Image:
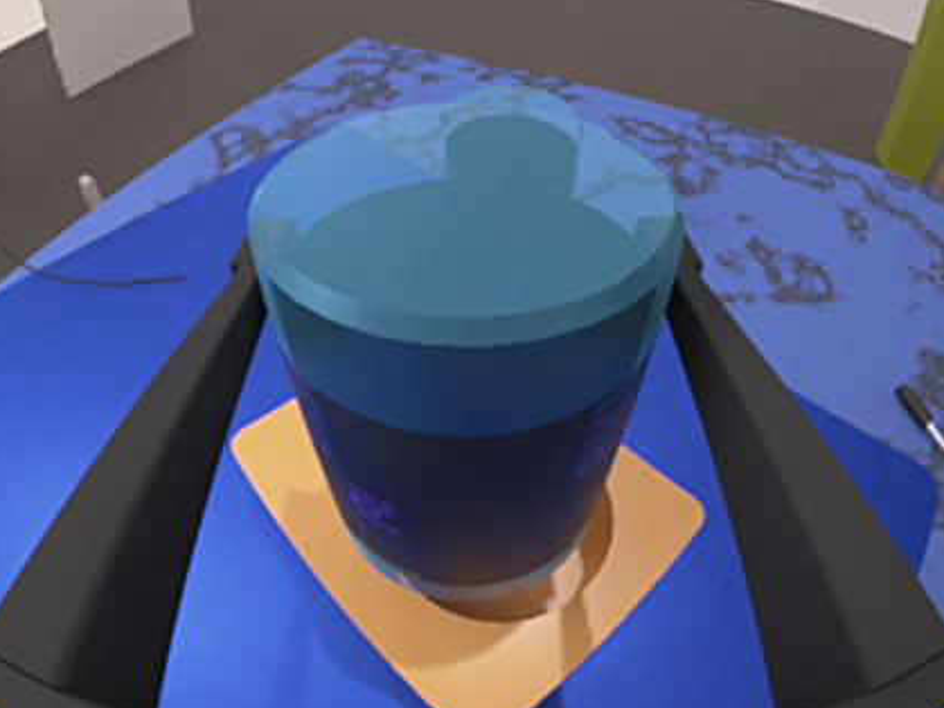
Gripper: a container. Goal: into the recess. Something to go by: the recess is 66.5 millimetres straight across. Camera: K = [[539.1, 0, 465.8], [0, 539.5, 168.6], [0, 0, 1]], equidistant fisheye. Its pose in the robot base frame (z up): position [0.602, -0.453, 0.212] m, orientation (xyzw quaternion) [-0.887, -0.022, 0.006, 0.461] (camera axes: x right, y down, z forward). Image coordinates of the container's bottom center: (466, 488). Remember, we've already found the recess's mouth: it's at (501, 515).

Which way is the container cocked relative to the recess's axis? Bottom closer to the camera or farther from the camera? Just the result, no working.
Closer

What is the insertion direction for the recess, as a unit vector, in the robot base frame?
[0.00, 0.00, -1.00]

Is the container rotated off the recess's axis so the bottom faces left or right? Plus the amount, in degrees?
Right, 1°

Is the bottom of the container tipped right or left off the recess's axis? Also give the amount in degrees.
Right, 1°

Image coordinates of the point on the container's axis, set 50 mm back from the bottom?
(466, 357)

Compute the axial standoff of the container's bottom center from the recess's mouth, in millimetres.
26.7 mm

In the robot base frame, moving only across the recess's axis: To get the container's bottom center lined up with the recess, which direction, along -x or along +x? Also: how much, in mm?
+x, 10.2 mm

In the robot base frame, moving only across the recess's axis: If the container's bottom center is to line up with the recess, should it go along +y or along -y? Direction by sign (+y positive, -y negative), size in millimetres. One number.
1.6

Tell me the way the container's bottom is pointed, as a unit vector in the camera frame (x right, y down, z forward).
[0.00, 0.89, 0.46]

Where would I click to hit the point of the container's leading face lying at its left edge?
(352, 472)

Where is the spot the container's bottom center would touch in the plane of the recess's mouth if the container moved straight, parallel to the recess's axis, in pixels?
(465, 519)

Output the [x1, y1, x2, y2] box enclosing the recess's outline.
[386, 420, 613, 622]

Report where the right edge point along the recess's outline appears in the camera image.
(613, 520)

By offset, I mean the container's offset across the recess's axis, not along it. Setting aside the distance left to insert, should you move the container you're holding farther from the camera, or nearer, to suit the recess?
Farther

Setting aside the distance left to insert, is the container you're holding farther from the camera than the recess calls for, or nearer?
Nearer

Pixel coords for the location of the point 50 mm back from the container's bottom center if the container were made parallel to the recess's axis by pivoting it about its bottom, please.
(468, 387)

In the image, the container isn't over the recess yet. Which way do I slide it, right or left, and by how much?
Right, 10.1 mm

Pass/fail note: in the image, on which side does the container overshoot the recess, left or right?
Left

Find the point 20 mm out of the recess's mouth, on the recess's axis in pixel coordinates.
(505, 492)

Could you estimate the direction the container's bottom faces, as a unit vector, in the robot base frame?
[0.01, -0.13, -0.99]
